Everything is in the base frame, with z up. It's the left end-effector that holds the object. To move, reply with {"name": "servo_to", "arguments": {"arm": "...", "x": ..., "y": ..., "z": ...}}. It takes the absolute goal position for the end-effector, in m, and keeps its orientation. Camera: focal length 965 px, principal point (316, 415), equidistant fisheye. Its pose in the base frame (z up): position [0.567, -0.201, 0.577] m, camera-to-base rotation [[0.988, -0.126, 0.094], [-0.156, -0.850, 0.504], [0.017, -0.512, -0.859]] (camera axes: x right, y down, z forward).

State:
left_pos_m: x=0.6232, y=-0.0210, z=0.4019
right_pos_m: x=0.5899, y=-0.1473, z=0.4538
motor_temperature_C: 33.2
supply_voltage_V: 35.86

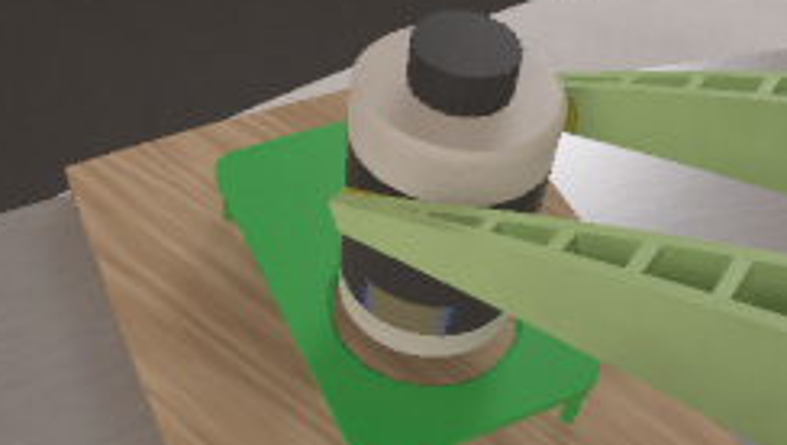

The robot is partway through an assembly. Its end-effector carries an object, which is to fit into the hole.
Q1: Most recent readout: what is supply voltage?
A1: 35.86 V
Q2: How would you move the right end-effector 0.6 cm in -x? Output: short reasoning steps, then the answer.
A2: Now at x=0.5899, y=-0.1473, z=0.4538
Move by x=-0.0060, y=0.0000, z=0.0000
x: 0.5899 - 0.0060 = 0.5839
y: -0.1473 + 0.0000 = -0.1473
z: 0.4538 + 0.0000 = 0.4538
Answer: {"name": "servo_to", "arguments": {"arm": "right", "x": 0.5839, "y": -0.1473, "z": 0.4538}}
